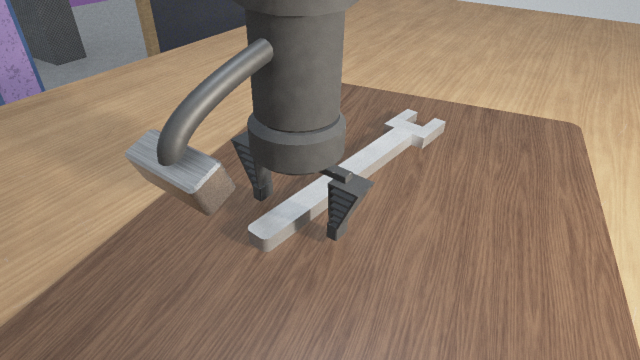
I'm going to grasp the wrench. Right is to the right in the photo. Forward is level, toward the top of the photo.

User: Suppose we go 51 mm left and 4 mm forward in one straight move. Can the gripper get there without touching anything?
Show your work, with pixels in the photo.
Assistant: Path of the gripper's tip: (298, 213) to (238, 209)
Height above the table: 6 mm to 6 mm
After 31 mm, a finger hits the wrench at (298, 217).
Answer: No.
